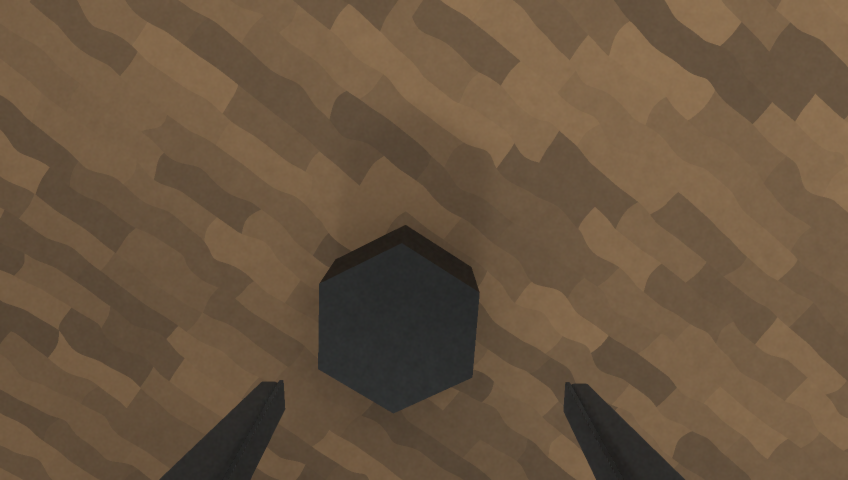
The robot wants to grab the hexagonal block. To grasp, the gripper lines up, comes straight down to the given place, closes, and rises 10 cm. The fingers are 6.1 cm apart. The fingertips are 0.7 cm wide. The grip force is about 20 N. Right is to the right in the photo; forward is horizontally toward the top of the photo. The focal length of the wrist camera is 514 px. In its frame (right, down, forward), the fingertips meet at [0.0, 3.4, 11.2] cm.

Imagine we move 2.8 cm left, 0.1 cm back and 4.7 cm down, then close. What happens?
A finger hits the hexagonal block on the way in.

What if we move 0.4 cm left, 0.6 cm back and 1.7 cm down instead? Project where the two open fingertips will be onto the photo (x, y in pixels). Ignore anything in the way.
[289, 381] and [531, 382]

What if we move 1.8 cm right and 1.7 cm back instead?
[366, 464] and [637, 466]

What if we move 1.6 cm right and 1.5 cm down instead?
[365, 363] and [612, 364]
